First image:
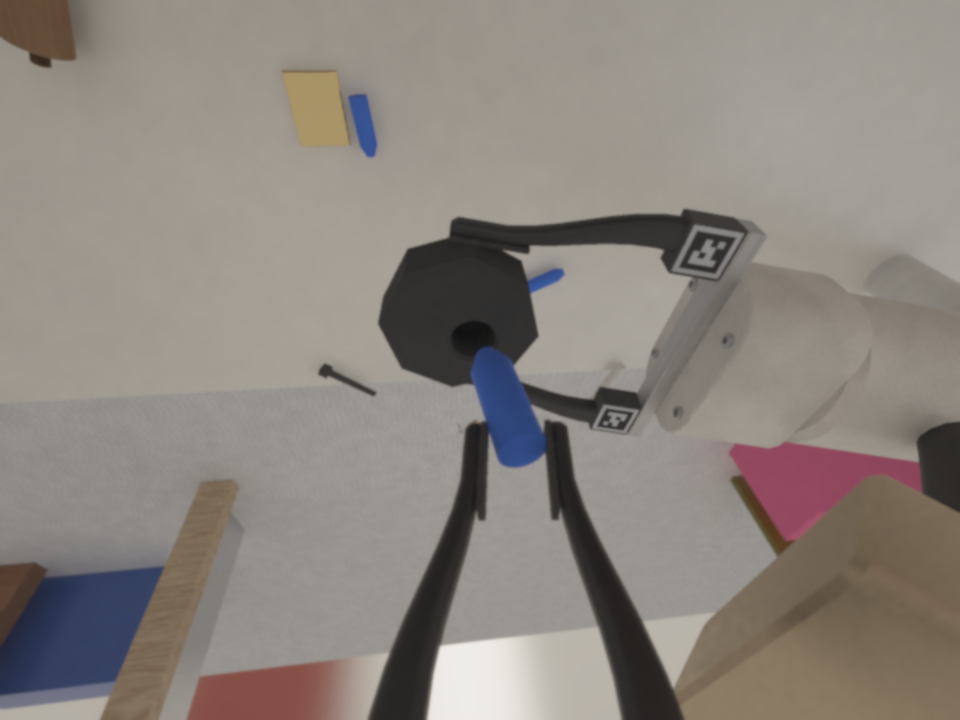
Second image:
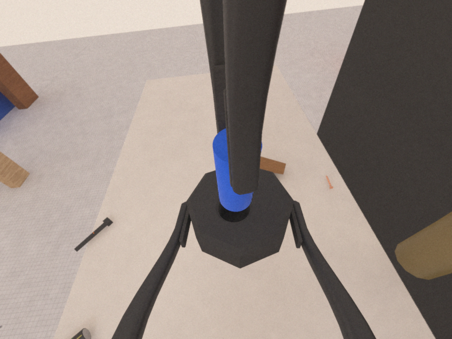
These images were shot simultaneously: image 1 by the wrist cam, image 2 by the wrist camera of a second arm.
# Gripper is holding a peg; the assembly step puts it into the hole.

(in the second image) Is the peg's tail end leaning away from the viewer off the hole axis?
no
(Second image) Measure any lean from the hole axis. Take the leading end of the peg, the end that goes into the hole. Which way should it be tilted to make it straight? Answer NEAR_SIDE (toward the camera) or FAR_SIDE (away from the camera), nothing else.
NEAR_SIDE
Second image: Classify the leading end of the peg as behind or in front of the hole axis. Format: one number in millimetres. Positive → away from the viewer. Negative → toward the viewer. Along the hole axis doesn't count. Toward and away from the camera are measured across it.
-3.7
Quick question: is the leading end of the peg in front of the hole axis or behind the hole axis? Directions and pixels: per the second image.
in front
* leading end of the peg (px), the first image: (486, 354)
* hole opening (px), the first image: (473, 341)
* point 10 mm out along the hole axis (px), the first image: (475, 360)
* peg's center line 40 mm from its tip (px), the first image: (521, 449)
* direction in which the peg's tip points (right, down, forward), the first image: [-0.23, -0.64, 0.73]
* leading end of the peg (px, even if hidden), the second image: (235, 204)
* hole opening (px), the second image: (233, 206)
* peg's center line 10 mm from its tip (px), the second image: (235, 194)
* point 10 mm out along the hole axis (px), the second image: (233, 194)
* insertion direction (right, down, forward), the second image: [0.06, 0.66, 0.75]
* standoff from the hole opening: 7.8 mm
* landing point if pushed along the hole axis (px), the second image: (235, 213)
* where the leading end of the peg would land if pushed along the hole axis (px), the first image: (484, 339)
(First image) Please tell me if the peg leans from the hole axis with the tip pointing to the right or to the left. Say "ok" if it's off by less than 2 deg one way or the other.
left
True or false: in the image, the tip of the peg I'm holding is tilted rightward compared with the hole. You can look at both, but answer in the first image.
False
